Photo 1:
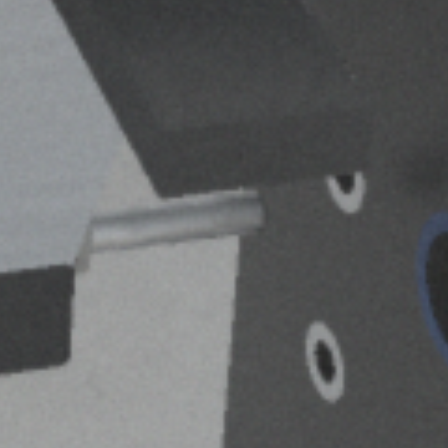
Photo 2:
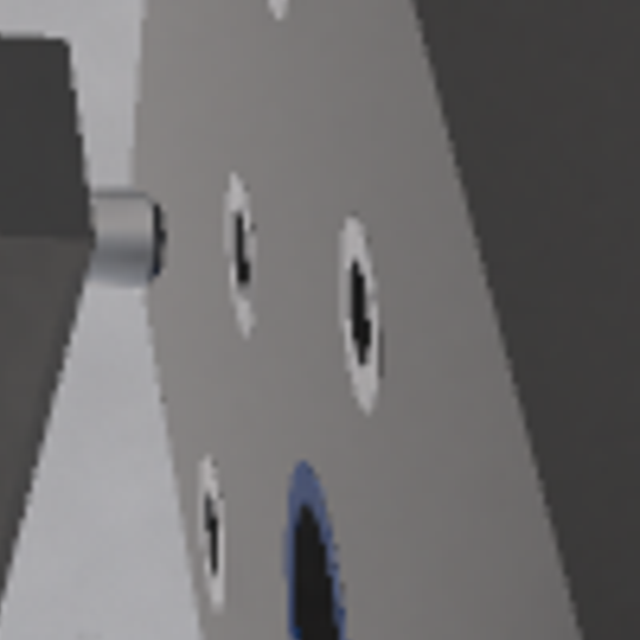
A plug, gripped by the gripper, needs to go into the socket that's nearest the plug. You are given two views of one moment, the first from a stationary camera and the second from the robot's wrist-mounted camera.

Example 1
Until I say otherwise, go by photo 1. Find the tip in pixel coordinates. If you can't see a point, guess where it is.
(262, 210)

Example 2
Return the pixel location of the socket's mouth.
(344, 171)

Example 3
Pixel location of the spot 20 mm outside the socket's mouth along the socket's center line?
(153, 210)

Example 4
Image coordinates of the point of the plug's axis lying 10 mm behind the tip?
(161, 223)

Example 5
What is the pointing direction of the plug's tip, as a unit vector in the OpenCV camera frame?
[0.94, -0.08, 0.32]

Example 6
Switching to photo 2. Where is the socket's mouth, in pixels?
(360, 313)

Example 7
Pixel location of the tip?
(157, 241)

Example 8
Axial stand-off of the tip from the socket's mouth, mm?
8.0 mm

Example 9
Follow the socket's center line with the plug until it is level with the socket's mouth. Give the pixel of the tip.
(348, 235)

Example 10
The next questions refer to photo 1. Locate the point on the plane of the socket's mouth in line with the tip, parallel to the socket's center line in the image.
(336, 194)

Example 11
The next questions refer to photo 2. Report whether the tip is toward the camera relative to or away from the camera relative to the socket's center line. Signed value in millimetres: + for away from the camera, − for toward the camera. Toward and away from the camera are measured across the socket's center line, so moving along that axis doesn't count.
1.3

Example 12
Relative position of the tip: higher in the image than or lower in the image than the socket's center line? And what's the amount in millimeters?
3.1 mm higher

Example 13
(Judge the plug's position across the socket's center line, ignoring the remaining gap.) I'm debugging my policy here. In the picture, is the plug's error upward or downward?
Upward

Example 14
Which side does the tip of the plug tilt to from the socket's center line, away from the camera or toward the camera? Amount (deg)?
5° away

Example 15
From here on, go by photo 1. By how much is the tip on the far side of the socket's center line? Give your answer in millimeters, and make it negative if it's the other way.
2.7
